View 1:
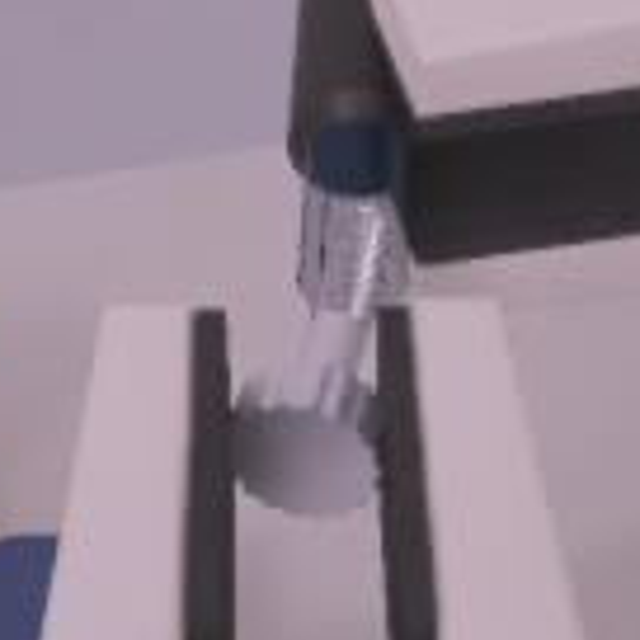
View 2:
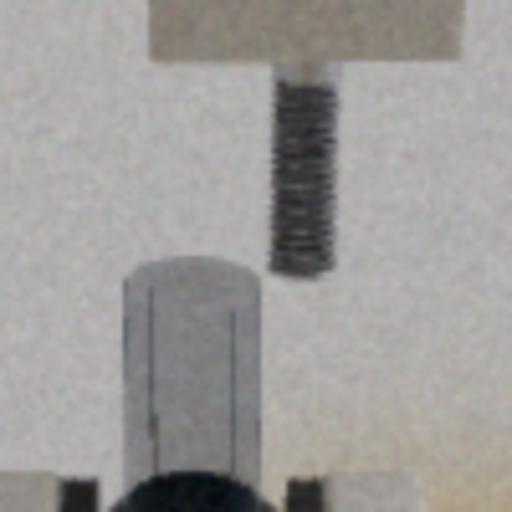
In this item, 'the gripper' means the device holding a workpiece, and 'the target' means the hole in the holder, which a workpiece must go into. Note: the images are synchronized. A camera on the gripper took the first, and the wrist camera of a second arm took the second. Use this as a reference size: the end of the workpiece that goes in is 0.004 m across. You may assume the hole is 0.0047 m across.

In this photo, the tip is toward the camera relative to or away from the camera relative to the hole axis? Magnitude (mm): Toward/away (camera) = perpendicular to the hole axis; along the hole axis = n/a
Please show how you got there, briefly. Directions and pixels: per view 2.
View 2: tip at [301, 272], hole at [192, 283]
View 1: tip at [368, 226], hole at [352, 280]
Let g be the gap along the axis, d the offset away from view 2's camera, and s the offset to the right in view 2
s ≈ 6.1 mm
In view 2 it looks 0.6 mm out along the axis: 0.91 g + 0.41 d - 0.01 s = 0.6
In view 1 it looks 1.0 mm across the axis (right is positive): -1.0 d = 1.0
Solving: g = 1.2 mm, d = -1.0 mm
Final answer: Toward, 1.0 mm

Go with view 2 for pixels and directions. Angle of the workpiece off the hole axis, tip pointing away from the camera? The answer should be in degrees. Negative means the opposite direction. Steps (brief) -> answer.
Tip at [301, 272]
10 mm back along its center line: [306, 94]
If it were straight, that would be at [305, 102]
The difference has a component of 10.0 px away from the camera
At about 6.07 px/mm, that's 10.0 / 6.07 = 1.6 mm
Its rear end leans asin(1.6 / 10) = 9° that way, so its tip points toward the camera
Final answer: -9
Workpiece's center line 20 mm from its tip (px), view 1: [309, 434]
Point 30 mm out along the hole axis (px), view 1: [341, 625]
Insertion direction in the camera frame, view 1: [0.07, -0.56, 0.82]
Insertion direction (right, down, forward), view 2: [0.00, 0.93, 0.36]
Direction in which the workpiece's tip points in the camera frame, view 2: [-0.01, 0.98, 0.20]
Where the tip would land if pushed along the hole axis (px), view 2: [301, 292]
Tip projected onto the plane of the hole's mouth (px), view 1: [368, 215]

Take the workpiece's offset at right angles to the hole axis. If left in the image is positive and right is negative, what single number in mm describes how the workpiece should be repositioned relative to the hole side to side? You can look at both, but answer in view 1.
+1.0 mm

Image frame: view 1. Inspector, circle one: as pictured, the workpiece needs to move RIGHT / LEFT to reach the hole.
Left
